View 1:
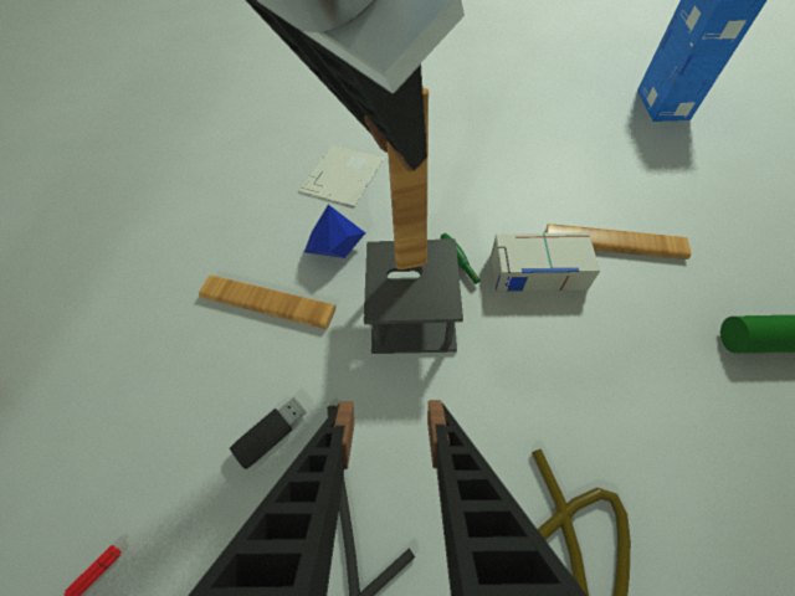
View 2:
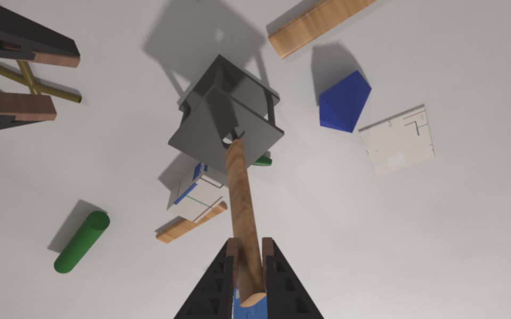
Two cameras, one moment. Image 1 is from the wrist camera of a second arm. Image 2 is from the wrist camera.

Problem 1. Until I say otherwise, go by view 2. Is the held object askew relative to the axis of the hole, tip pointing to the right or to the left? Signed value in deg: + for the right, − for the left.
-8

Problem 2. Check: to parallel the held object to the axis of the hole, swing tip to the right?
yes

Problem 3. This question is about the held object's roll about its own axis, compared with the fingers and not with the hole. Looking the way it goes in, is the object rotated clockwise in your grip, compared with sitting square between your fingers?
Yes

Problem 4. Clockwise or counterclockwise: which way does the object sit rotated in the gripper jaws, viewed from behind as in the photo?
Clockwise

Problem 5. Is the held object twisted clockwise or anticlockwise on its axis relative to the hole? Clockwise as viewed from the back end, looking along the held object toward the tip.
anticlockwise

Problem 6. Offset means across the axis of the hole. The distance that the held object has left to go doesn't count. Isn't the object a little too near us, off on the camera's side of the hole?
No

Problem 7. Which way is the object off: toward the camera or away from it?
Away from the camera, 6.4 mm.

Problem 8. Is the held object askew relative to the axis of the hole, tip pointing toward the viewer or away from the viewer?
toward

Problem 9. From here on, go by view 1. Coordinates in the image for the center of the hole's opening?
(403, 273)

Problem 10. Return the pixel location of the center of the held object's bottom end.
(411, 263)

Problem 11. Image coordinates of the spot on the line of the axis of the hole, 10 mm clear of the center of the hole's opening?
(403, 263)

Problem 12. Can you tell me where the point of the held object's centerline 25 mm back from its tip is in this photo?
(410, 230)

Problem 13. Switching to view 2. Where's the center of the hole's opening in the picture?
(233, 137)

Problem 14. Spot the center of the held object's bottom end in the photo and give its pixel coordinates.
(233, 148)

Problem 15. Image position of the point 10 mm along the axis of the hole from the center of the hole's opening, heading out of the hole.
(232, 146)

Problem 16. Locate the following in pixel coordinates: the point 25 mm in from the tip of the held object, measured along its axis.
(237, 178)

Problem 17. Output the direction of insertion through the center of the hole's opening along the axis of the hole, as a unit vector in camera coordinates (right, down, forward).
[-0.01, -0.68, 0.73]

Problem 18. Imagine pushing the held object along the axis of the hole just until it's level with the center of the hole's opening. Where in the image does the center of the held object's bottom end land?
(234, 144)

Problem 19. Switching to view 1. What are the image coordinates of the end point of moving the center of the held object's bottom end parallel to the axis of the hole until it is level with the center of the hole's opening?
(411, 267)

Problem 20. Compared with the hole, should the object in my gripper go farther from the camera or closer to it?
It should go closer to the camera.

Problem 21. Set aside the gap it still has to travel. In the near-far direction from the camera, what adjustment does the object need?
Move it nearer the camera.

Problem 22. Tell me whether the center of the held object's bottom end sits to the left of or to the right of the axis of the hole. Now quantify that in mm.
right, 4.9 mm
